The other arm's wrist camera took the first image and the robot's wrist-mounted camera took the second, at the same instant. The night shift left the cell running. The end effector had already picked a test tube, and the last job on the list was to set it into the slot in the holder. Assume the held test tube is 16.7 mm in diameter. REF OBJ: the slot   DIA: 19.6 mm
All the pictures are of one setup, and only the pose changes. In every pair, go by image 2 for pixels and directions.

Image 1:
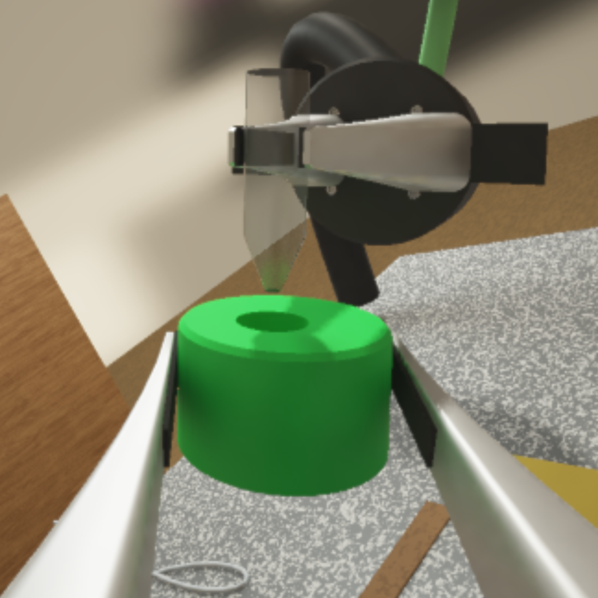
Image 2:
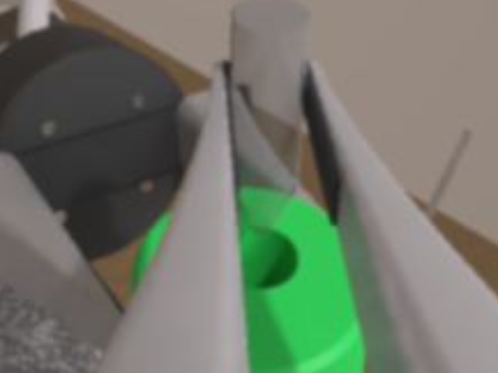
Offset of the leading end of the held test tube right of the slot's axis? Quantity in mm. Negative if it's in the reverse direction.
0.0
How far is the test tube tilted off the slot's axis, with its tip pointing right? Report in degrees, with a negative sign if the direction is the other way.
0
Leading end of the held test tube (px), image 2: (259, 229)
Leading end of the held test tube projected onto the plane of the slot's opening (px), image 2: (258, 256)

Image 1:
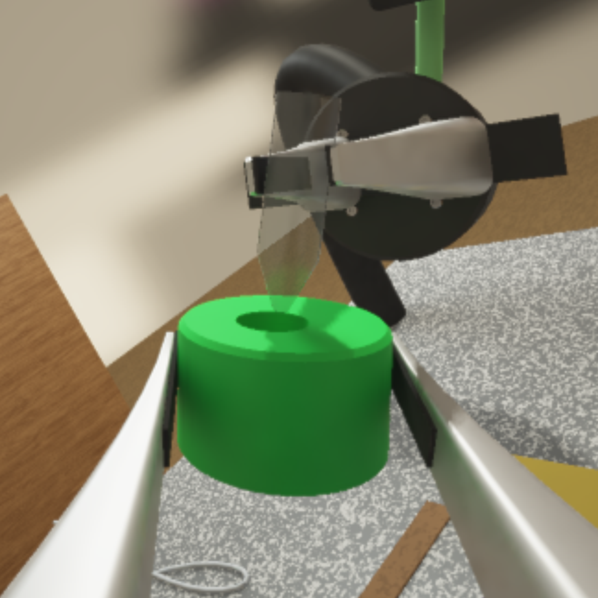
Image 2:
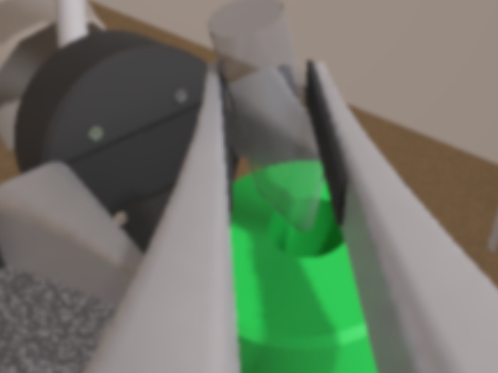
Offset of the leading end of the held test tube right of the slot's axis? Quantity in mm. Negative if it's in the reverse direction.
-1.1
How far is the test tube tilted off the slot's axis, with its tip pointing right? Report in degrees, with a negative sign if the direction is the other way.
7
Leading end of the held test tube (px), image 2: (303, 225)
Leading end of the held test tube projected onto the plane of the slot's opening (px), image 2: (305, 233)

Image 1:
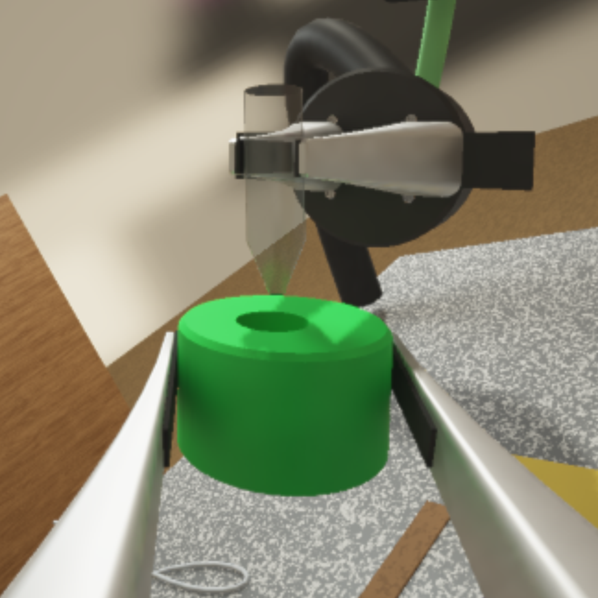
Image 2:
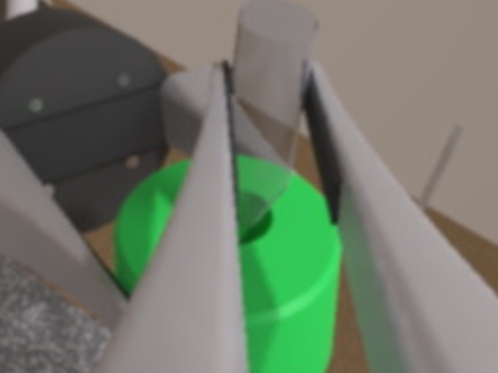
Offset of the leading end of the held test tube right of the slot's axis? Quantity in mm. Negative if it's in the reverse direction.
2.9
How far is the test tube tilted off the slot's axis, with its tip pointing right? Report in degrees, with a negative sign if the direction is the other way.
-5
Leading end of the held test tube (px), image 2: (246, 221)
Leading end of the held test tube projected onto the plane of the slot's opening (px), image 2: (245, 238)
